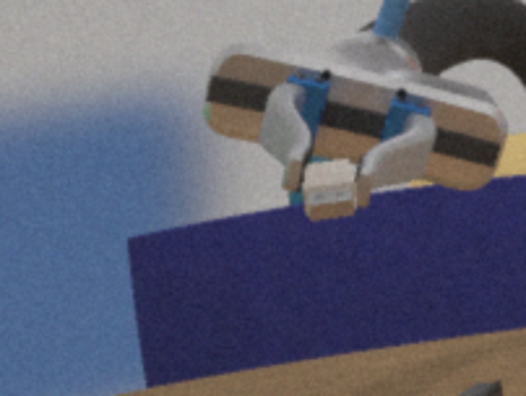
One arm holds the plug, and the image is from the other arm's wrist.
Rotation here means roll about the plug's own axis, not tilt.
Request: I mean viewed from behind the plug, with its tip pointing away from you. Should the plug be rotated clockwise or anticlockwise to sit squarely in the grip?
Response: Anticlockwise
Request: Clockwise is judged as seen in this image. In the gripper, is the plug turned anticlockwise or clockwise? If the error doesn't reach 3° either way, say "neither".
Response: Anticlockwise
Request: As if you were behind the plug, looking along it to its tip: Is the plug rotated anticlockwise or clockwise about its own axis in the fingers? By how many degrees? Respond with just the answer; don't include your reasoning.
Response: 18° clockwise
